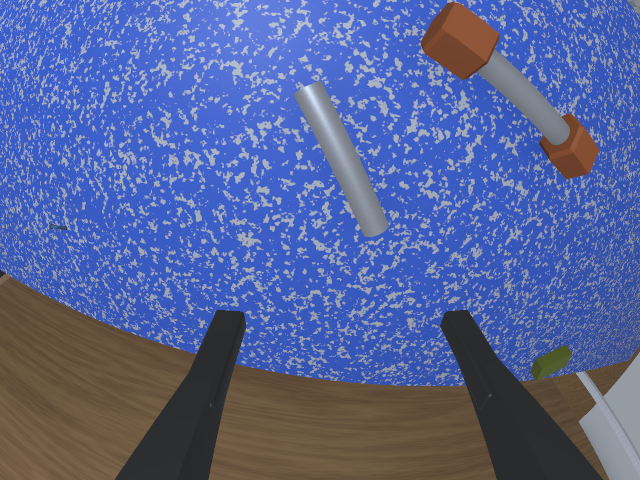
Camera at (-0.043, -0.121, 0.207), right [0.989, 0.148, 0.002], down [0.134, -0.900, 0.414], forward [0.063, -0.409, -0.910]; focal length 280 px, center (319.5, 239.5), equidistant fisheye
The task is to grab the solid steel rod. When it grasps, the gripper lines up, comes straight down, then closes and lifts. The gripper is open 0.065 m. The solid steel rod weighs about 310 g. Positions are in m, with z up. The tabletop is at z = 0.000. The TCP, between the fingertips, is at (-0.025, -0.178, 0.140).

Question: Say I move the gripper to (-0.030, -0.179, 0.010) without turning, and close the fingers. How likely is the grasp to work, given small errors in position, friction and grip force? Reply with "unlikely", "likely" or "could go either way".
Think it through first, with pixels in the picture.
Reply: Open fingertips: (280, 201) and (368, 203)
Their height above the table: 0.010 m
Way in: a finger hits the solid steel rod at (371, 211).
Answer: unlikely
